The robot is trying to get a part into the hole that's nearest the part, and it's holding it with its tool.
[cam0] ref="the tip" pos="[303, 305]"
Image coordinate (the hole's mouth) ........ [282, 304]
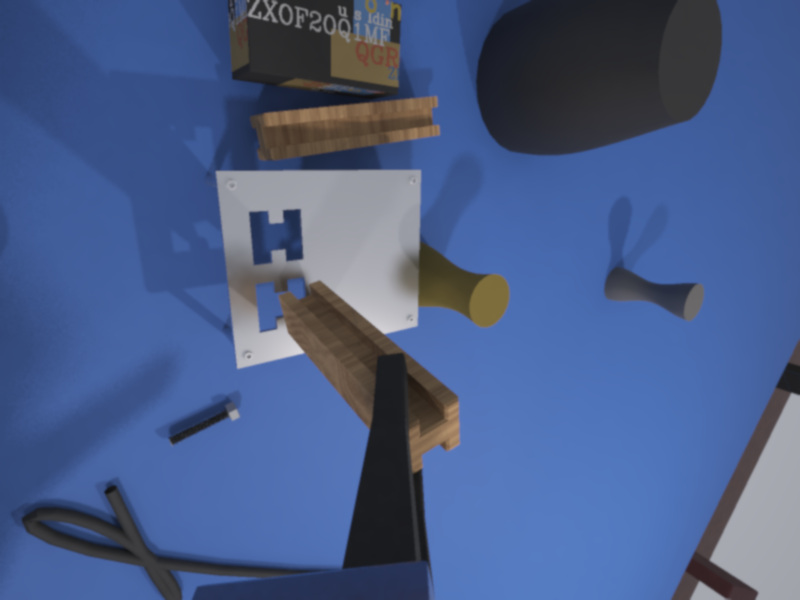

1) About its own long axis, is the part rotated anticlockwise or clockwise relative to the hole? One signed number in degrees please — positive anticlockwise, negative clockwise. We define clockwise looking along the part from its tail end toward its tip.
12
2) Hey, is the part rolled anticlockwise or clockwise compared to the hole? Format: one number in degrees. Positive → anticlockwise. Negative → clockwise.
12
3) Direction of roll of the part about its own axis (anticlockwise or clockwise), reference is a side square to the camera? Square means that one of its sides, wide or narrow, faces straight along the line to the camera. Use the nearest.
Clockwise
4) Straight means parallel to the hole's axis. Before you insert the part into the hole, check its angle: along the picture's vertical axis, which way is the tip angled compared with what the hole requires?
Up
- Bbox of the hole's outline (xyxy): [255, 278, 306, 331]
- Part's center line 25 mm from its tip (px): [325, 328]
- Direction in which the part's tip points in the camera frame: [-0.55, -0.39, 0.74]
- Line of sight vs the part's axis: 34 deg
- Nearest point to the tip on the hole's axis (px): [287, 308]
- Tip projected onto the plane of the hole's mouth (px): [298, 302]
